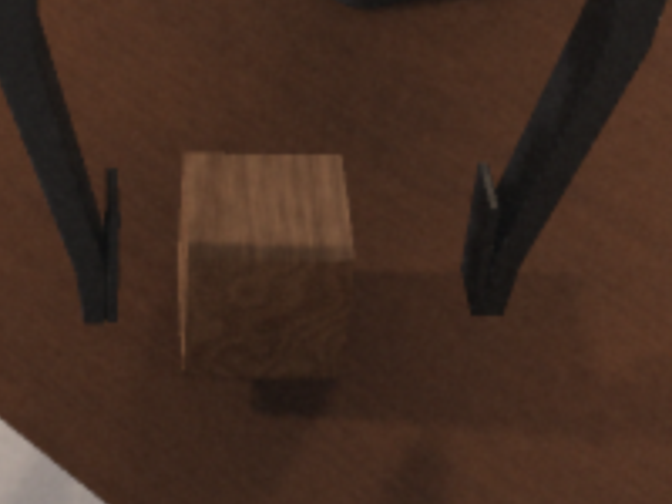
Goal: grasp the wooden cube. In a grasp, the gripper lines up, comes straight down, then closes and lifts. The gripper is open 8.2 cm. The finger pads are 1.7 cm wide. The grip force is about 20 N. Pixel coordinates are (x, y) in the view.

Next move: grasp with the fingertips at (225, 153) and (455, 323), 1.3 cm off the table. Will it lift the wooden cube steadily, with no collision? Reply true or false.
false
